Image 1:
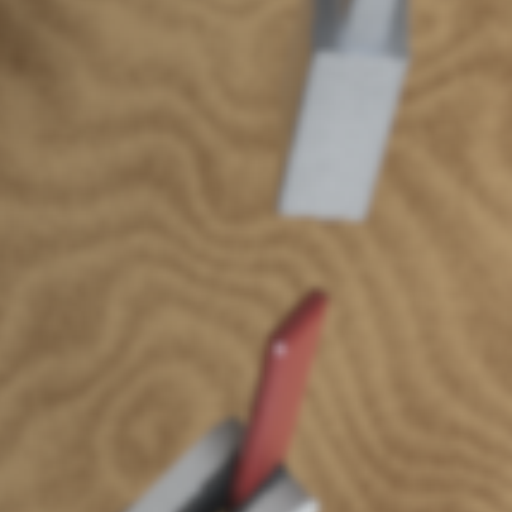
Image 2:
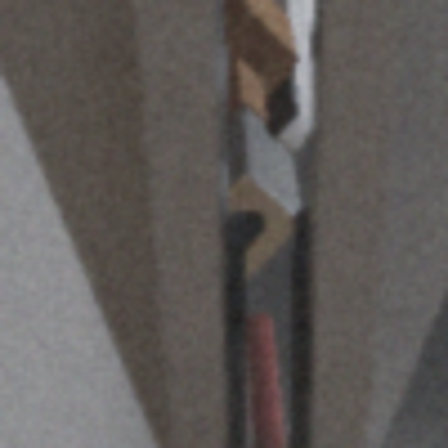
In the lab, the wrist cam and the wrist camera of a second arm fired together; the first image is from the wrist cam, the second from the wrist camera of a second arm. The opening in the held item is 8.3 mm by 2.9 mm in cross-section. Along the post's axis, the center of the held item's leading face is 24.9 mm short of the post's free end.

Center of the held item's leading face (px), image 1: (321, 149)
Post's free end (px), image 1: (298, 316)
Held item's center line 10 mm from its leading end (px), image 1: (339, 75)
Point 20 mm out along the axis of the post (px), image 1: (331, 187)
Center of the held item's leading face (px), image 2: (232, 244)
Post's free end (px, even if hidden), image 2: (254, 353)
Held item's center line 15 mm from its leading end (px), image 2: (229, 195)
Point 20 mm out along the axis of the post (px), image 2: (247, 270)
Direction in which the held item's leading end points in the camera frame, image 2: [0.04, 0.45, -0.89]
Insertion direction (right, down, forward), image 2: [0.04, 0.45, -0.89]
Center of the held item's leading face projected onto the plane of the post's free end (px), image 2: (238, 343)
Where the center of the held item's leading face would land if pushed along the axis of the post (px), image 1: (281, 313)
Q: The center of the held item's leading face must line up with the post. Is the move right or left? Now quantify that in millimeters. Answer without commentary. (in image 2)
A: 1.2 mm right
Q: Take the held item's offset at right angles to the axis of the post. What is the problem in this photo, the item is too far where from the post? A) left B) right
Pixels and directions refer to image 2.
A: A
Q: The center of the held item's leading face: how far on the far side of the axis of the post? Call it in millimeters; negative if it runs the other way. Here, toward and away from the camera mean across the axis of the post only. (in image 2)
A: -1.0
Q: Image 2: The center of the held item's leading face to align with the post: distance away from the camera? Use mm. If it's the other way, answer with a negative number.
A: 1.0
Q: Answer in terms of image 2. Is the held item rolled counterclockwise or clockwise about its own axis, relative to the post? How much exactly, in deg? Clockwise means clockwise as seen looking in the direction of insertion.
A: 37° counterclockwise
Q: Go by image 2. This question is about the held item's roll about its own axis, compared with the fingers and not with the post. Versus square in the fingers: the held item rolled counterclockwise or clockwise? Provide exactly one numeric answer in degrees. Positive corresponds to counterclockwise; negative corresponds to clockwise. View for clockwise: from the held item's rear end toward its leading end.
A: 1
